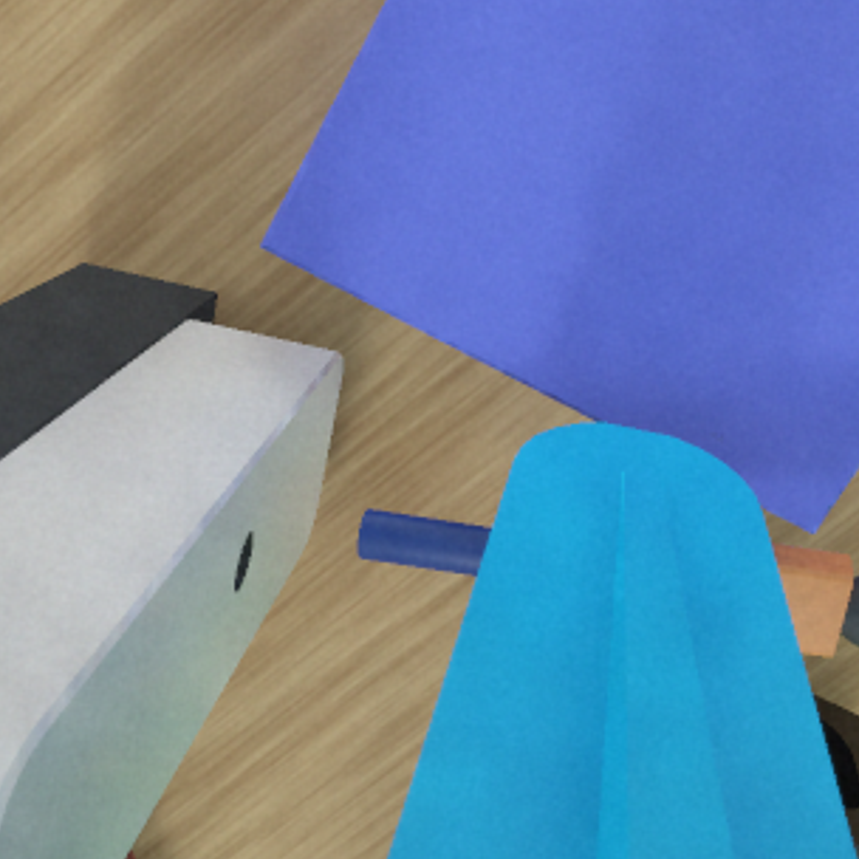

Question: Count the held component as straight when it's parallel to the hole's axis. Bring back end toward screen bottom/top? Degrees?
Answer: Toward screen bottom, 2.2°

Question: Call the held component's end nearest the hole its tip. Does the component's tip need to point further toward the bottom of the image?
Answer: No

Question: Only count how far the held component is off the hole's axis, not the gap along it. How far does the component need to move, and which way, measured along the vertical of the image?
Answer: 4 mm toward the bottom

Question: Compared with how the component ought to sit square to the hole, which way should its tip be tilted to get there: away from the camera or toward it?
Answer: Toward it
